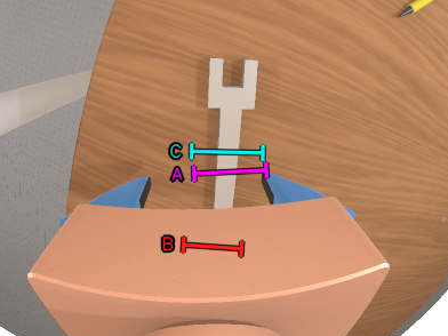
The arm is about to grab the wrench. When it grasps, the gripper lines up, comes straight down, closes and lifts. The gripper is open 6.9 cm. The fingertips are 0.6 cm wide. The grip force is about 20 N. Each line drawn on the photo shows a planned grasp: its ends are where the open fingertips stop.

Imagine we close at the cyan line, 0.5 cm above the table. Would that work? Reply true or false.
true
